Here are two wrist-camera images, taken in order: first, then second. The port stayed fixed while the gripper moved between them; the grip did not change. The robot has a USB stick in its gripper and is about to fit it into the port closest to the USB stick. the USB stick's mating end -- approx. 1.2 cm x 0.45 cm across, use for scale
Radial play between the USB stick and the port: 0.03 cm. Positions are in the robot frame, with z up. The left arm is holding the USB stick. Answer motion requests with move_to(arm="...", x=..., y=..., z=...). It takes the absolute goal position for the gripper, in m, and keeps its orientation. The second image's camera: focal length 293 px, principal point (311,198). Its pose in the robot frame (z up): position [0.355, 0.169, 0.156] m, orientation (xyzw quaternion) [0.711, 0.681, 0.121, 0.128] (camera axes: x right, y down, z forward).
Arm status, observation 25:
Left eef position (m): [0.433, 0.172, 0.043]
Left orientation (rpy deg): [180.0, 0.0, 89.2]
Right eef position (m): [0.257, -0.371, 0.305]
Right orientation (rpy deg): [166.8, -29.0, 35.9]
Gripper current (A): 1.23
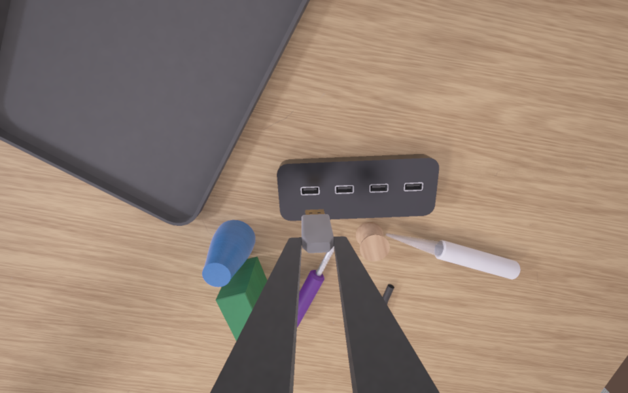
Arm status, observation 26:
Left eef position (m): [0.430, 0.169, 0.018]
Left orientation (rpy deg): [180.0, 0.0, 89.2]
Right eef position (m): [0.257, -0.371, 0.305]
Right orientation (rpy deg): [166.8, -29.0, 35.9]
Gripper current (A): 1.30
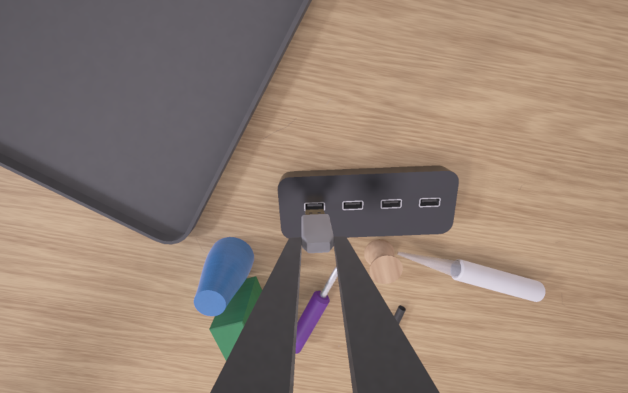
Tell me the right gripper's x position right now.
0.257
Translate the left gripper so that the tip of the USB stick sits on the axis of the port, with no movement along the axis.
move_to(arm="left", x=0.429, y=0.169, z=0.018)
